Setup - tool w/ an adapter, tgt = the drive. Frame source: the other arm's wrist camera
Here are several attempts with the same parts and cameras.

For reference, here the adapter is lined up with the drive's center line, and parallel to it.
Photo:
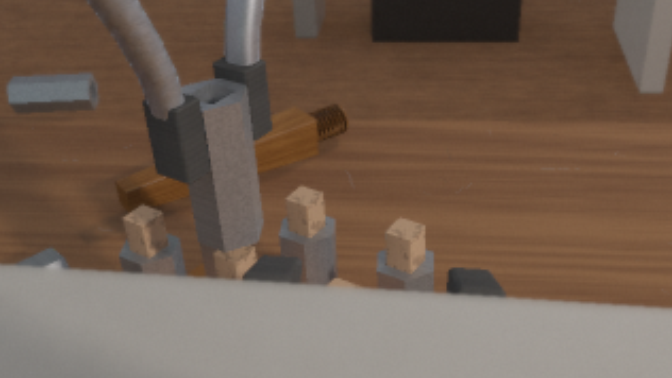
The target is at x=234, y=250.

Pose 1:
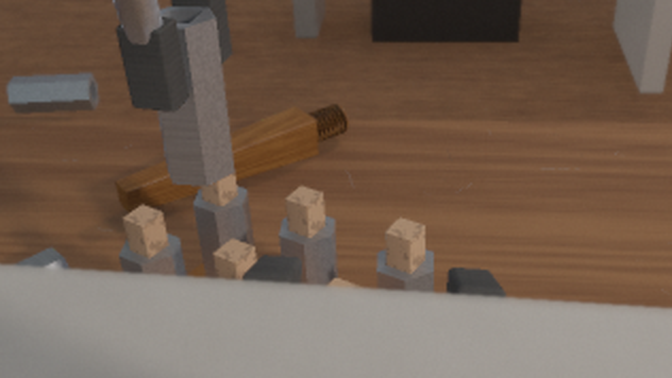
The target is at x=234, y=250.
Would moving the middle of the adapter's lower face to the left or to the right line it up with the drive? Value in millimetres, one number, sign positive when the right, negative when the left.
6.0
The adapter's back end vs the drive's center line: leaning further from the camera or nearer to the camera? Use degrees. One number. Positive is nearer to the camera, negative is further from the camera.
-2
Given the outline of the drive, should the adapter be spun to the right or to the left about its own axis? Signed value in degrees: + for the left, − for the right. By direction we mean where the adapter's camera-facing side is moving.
22
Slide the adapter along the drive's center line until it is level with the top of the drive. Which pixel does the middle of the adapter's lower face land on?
x=213, y=243
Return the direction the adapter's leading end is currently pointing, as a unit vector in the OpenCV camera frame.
[0.03, 0.84, 0.55]

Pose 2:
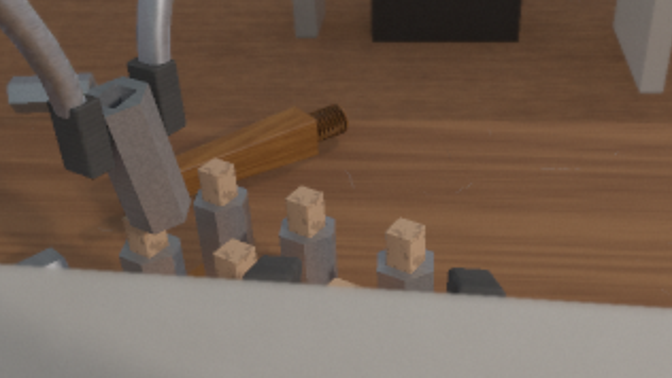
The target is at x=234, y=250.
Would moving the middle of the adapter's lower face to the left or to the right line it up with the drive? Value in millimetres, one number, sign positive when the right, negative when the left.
20.1
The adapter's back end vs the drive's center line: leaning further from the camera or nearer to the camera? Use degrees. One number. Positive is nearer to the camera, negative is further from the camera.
7
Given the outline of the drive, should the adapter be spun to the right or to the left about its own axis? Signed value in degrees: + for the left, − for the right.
0
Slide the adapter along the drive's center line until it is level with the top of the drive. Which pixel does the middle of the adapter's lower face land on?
x=162, y=218
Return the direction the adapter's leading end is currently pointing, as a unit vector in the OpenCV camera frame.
[0.14, 0.71, 0.69]

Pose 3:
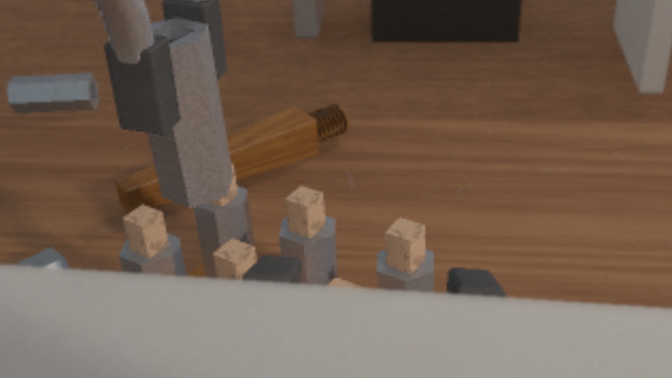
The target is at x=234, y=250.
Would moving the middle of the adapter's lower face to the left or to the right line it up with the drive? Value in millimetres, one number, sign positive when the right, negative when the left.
7.3
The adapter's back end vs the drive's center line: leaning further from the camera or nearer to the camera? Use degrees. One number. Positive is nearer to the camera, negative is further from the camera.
2
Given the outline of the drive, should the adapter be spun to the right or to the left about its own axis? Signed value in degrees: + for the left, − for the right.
-1
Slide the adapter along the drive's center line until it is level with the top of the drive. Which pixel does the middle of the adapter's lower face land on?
x=211, y=264
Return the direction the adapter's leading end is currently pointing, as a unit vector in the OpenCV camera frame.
[0.06, 0.79, 0.61]

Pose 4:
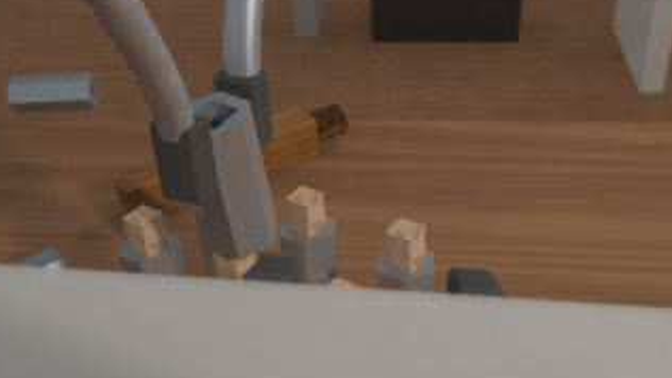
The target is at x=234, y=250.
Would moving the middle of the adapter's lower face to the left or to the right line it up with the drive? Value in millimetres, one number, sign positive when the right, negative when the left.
-4.2
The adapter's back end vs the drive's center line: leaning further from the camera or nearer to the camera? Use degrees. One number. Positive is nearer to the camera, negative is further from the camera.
9
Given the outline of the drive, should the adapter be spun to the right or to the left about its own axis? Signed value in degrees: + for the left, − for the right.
-2
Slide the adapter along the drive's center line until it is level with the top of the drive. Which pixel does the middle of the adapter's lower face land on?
x=247, y=247
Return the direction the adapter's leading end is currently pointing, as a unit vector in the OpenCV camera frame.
[0.10, 0.69, 0.72]

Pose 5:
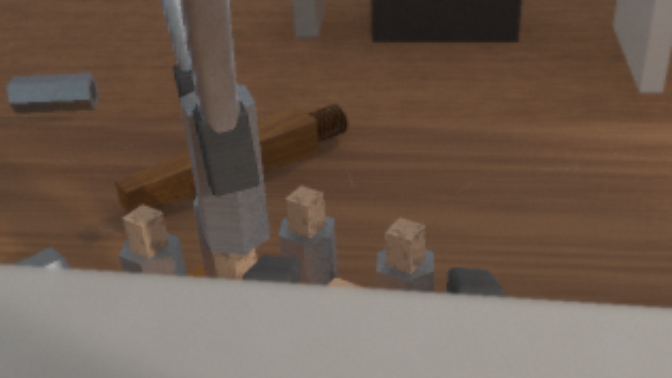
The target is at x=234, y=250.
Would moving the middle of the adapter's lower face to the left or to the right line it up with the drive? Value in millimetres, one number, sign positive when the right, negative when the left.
-1.4
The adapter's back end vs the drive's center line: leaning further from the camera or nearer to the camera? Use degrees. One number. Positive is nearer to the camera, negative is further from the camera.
3
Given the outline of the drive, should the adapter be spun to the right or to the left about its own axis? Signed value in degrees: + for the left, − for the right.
24
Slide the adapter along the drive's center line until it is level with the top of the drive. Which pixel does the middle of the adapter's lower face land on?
x=238, y=252
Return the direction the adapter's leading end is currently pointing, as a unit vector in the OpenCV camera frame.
[0.03, 0.78, 0.62]

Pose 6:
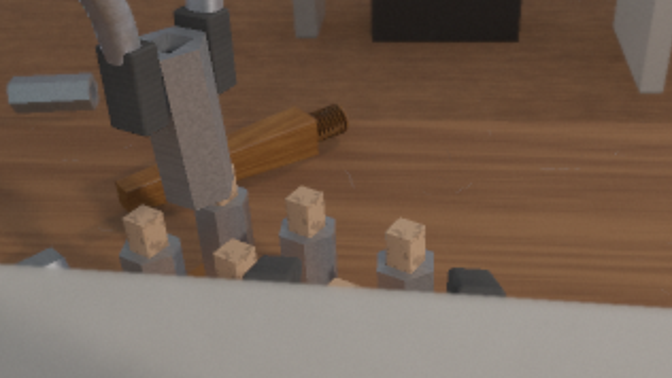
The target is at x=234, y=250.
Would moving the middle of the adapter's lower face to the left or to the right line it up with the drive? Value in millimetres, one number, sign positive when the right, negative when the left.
6.7
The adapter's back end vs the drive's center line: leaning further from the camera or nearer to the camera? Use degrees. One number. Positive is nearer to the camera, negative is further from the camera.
2
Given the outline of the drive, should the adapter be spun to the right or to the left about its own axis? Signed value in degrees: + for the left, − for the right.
3
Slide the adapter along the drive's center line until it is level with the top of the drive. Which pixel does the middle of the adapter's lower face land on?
x=212, y=254
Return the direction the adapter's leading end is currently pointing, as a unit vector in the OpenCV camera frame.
[0.08, 0.78, 0.62]

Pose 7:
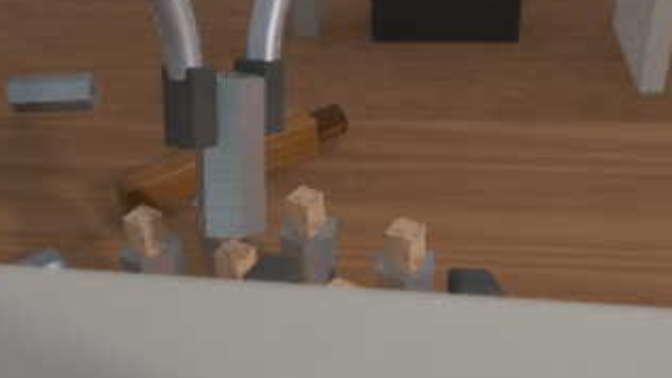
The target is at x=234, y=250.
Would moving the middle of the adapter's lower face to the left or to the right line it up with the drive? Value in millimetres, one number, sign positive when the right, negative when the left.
-0.1
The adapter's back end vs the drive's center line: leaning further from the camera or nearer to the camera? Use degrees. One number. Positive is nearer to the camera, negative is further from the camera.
-17
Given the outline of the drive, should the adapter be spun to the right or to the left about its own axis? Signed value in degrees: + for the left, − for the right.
27
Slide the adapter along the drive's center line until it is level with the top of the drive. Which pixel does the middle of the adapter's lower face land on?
x=234, y=250
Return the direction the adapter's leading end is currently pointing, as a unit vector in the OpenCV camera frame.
[-0.02, 0.95, 0.30]
